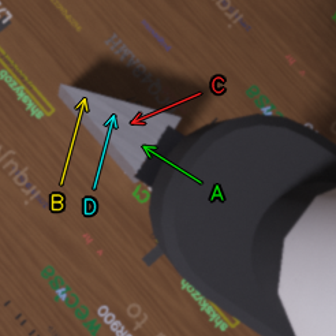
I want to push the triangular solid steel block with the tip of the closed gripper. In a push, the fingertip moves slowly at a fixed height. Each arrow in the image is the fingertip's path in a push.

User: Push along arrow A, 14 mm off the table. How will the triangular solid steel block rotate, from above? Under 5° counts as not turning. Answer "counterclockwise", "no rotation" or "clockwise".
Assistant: no rotation

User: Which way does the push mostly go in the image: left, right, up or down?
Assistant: left

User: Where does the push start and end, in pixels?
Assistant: From (201, 182) to (143, 146)
